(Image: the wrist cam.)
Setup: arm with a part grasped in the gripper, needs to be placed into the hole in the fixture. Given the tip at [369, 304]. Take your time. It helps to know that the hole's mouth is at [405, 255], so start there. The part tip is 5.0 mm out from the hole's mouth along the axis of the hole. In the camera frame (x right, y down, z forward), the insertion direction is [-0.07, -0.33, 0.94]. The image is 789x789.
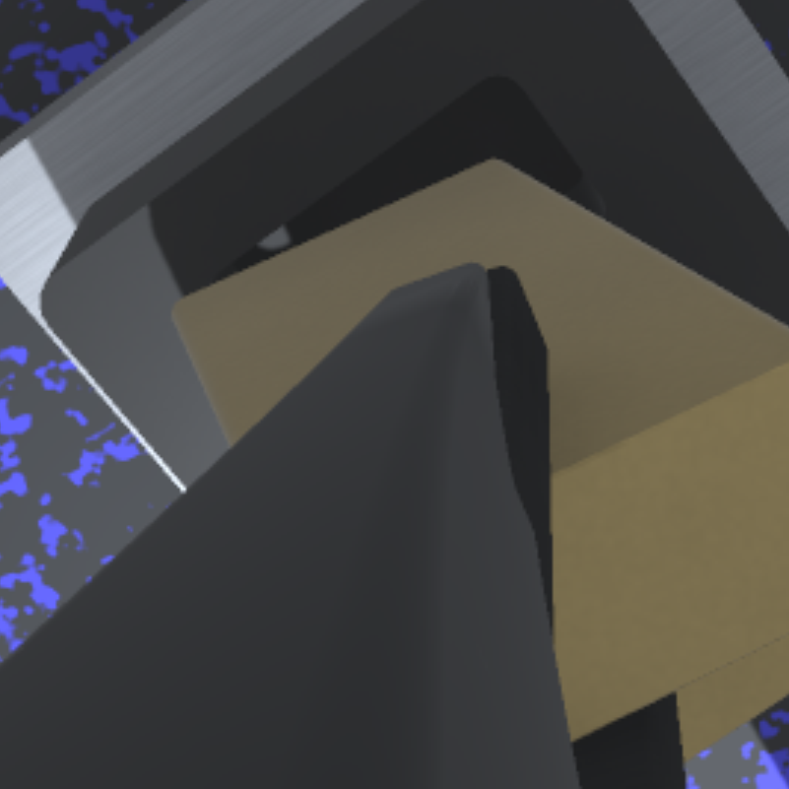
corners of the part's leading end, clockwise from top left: [165, 304], [502, 153], [562, 304], [237, 455]
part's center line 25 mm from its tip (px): [430, 373]
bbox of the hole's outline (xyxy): [193, 63, 617, 436]
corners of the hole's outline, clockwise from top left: [193, 290], [504, 63], [617, 219], [312, 436]
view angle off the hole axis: 14.8°
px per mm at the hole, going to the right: 11.2
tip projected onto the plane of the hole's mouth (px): [369, 289]
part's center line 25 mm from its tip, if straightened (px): [367, 397]
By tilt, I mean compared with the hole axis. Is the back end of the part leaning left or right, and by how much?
Right, 11.1°
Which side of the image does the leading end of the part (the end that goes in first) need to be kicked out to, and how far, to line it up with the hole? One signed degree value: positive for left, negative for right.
-11.1°
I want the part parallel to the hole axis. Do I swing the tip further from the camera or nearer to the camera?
nearer
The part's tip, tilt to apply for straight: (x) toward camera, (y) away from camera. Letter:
x
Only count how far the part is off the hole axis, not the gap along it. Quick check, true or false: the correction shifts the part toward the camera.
True
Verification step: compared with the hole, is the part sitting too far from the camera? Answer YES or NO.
YES
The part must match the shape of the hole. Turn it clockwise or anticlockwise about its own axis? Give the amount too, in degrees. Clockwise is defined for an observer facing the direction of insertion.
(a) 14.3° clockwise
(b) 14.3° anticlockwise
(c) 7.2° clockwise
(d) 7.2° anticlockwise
b
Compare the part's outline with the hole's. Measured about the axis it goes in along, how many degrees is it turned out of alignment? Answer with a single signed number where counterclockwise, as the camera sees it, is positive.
-14.3 degrees
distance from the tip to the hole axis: 4.5 mm
